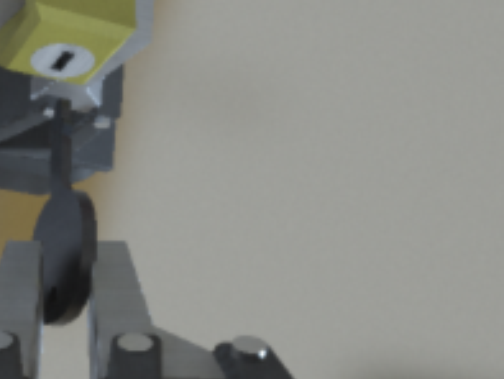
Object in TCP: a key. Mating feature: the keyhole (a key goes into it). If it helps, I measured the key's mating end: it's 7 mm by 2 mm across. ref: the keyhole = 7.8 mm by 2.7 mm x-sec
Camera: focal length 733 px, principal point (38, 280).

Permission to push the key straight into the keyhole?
Yes. It's lined up and straight, so slide it straight in.
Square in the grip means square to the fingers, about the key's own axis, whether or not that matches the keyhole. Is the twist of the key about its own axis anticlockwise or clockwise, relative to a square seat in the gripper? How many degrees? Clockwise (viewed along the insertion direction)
Hard to tell from this view: probably between 40 deg clockwise and 7 deg clockwise. A closer look or another angle would help.
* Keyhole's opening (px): (62, 61)
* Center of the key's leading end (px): (62, 100)
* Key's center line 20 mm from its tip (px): (61, 194)
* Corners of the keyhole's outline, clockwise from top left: (64, 50), (76, 53), (60, 71), (48, 68)
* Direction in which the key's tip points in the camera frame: [0.02, -0.97, 0.24]
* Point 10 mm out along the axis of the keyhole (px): (61, 106)
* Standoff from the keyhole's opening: 9 mm
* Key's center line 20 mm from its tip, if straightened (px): (61, 194)
